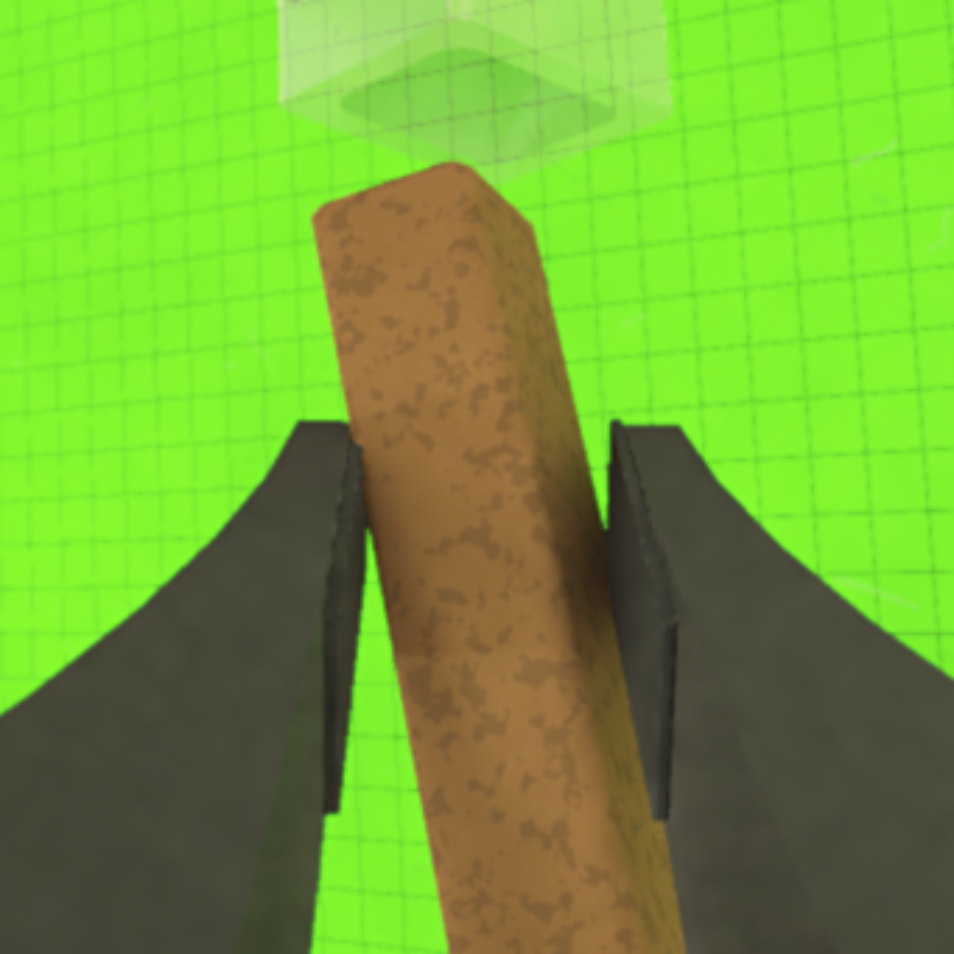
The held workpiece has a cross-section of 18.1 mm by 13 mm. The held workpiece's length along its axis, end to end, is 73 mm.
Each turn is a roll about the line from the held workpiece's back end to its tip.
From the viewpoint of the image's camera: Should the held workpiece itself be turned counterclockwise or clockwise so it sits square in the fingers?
Clockwise
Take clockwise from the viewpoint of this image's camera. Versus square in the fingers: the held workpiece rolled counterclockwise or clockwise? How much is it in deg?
21 degrees counterclockwise
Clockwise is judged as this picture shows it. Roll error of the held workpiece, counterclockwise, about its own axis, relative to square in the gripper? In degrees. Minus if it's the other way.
21
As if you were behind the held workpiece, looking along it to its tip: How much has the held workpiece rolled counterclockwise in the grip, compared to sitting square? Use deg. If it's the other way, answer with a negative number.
21
